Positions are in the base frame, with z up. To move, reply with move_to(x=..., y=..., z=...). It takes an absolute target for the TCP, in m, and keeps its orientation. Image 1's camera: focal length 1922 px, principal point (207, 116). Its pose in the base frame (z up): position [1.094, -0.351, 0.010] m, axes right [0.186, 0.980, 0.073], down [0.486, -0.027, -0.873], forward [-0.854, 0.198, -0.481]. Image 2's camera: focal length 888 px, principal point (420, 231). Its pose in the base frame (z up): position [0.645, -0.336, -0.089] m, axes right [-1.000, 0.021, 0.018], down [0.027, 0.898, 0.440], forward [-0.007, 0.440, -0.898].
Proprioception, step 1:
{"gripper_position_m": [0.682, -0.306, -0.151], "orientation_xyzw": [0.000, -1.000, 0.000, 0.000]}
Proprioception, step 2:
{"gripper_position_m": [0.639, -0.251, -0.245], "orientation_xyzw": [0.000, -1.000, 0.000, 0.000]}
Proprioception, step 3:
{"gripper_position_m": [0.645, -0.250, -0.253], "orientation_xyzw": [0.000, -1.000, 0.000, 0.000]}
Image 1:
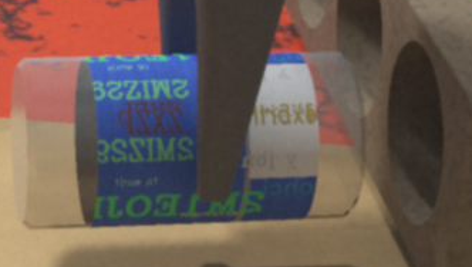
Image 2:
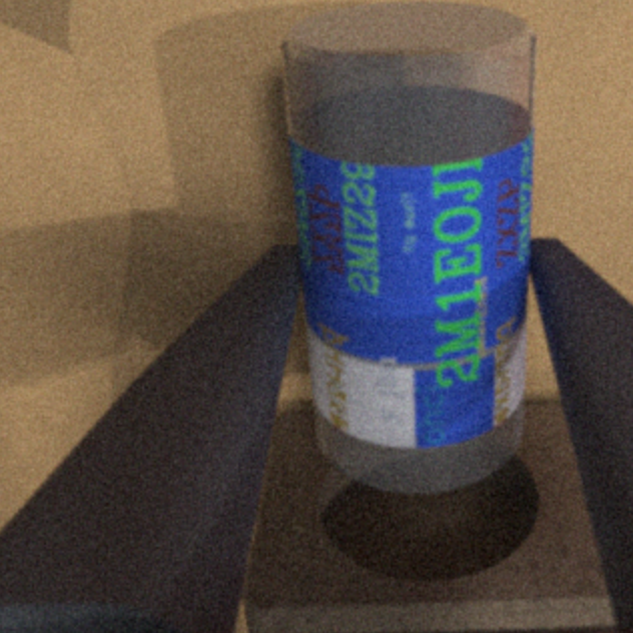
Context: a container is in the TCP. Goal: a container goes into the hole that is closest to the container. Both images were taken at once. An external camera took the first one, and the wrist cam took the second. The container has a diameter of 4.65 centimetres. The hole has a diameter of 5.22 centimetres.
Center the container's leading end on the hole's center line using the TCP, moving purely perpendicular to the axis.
move_to(x=0.643, y=-0.250, z=-0.254)
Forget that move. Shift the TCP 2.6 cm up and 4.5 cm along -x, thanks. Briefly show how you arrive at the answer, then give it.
Now at [0.645, -0.250, -0.253]
Move by [-0.045, 0.000, 0.026]
x: 0.645 - 0.045 = 0.600
y: -0.250 + 0.000 = -0.250
z: -0.253 + 0.026 = -0.227
So: move_to(x=0.600, y=-0.250, z=-0.227)
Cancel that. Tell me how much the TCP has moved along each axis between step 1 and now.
[-0.037, 0.056, -0.102]
